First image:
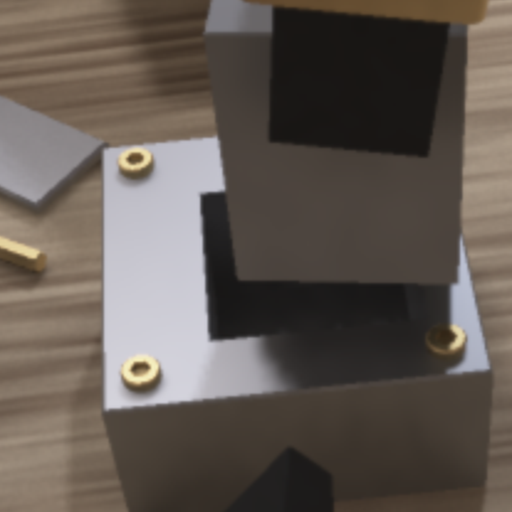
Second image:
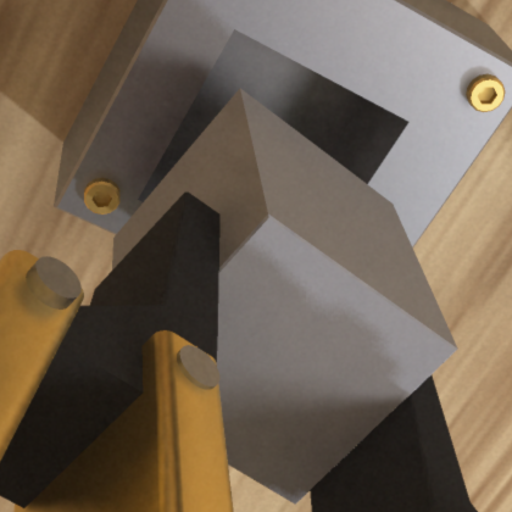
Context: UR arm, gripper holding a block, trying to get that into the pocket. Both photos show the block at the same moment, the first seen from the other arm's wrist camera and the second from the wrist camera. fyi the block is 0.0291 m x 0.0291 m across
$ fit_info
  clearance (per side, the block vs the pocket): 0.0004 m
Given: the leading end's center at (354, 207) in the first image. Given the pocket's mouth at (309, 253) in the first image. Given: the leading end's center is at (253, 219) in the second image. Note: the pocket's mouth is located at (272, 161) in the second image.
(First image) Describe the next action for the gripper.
Turn the block 10.0 degrees counterclockwise, as seen from its rear end. Shift the block 7 mm left. Then slide it straight in.
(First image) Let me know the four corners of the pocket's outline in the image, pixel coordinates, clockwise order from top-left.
(199, 193), (401, 172), (428, 318), (208, 341)
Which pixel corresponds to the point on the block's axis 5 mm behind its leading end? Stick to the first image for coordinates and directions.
(353, 179)
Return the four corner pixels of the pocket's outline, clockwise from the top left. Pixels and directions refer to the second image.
(234, 29), (409, 121), (305, 277), (137, 199)
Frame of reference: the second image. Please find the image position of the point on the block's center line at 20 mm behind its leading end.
(267, 289)
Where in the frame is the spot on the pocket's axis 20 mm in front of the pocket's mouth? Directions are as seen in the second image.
(287, 221)
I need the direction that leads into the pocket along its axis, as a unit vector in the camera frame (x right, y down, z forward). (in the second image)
[-0.08, -0.49, 0.87]
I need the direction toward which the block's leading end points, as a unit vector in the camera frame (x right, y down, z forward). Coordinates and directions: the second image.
[-0.08, -0.49, 0.87]
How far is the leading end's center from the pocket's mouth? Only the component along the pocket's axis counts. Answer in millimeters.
8 mm
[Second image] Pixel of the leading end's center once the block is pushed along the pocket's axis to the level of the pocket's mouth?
(248, 196)
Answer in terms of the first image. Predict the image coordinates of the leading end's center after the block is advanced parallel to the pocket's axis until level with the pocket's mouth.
(356, 249)
